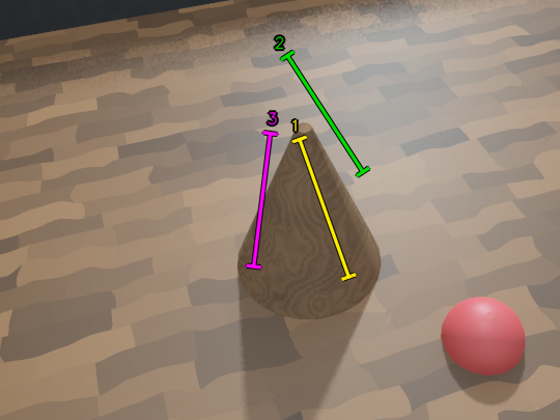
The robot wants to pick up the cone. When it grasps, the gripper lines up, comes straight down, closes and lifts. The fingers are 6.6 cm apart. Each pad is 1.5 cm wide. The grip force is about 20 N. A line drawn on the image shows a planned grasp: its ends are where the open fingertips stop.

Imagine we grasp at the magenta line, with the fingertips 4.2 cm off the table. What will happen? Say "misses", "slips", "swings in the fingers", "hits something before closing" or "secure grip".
slips
